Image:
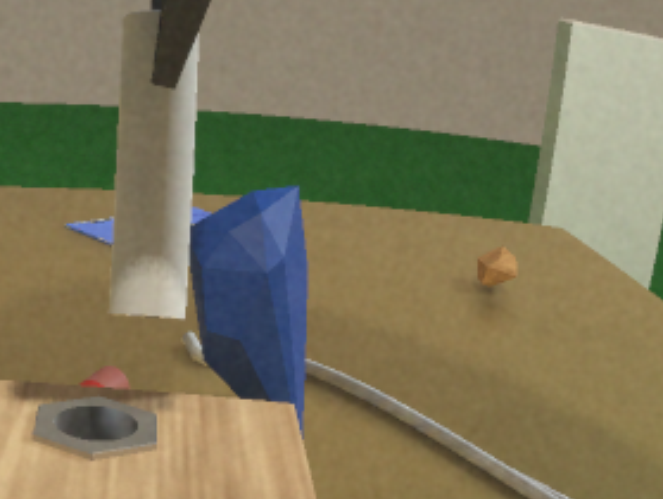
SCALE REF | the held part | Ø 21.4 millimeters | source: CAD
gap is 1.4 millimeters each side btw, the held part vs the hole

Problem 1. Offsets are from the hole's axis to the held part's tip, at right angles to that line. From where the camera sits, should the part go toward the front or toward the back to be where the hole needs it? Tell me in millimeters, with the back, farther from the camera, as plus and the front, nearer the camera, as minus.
-4 mm

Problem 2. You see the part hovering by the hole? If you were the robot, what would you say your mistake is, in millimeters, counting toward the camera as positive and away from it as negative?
-4 mm

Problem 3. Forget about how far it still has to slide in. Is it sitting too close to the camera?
No

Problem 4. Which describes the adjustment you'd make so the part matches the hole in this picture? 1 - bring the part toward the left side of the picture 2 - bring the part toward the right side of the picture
1

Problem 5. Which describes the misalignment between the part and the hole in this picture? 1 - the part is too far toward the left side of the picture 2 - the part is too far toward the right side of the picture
2

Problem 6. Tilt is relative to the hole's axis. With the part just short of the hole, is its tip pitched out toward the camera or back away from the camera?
Out toward the camera

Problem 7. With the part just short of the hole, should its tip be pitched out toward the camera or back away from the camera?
Back away from the camera
